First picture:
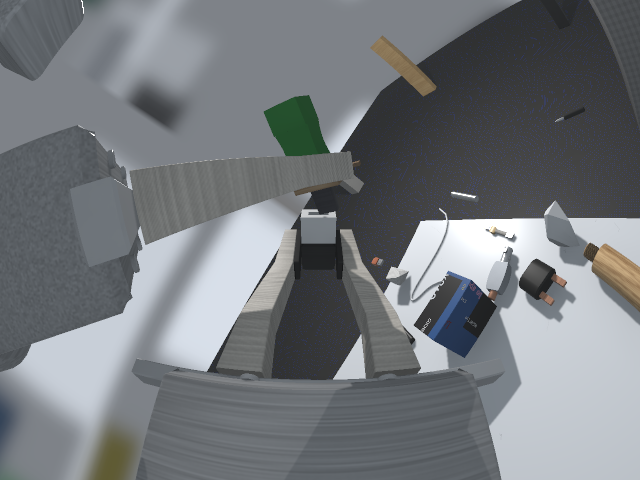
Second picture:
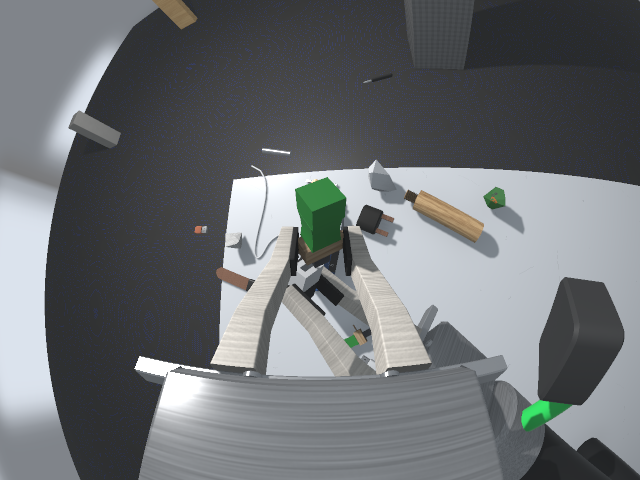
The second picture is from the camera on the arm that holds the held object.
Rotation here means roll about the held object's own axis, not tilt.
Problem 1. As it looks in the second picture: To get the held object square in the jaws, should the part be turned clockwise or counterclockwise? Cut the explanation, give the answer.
clockwise

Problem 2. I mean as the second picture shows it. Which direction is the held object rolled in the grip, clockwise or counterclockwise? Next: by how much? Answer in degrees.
counterclockwise, 29°

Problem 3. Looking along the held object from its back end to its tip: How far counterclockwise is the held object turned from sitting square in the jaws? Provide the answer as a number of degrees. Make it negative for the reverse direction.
29
